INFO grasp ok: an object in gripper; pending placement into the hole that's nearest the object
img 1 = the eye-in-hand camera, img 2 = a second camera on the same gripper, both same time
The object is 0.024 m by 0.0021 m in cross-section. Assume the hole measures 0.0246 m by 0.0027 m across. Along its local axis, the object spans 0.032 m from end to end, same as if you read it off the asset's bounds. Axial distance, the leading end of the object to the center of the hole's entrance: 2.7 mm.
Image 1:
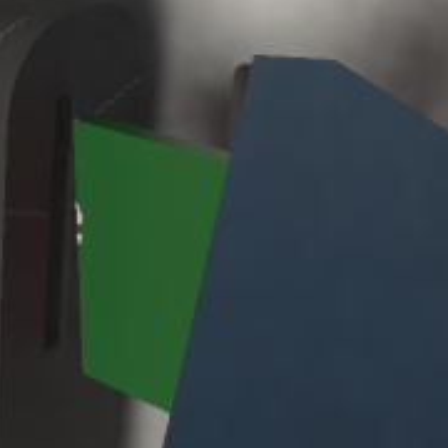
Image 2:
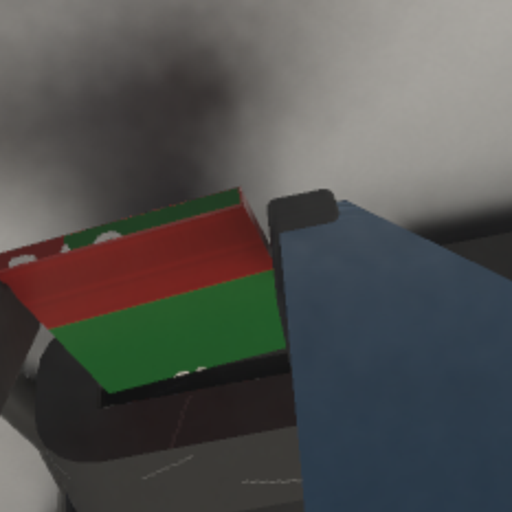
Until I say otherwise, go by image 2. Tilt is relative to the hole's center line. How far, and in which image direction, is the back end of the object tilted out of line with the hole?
8° to the left
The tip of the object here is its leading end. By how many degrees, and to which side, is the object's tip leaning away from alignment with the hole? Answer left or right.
8 degrees, right
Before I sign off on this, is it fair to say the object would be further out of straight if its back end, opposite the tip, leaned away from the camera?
No
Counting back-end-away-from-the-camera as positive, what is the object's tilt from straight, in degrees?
-14 degrees
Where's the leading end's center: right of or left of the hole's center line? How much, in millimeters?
right, 1.0 mm
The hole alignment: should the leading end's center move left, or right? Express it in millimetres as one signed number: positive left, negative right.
1.0
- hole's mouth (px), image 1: [60, 227]
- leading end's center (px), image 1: [85, 245]
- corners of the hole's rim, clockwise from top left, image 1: [58, 101], [76, 94], [62, 342], [46, 354]
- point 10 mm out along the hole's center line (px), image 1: [156, 257]
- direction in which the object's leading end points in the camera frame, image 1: [-0.69, -0.17, 0.70]
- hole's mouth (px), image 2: [205, 375]
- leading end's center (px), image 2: [209, 359]
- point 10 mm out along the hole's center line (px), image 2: [187, 319]
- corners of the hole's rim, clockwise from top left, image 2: [99, 385], [309, 345], [312, 365], [100, 405]
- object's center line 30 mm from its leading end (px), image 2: [122, 239]
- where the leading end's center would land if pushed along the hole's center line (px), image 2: [214, 373]
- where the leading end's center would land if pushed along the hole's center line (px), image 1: [60, 237]
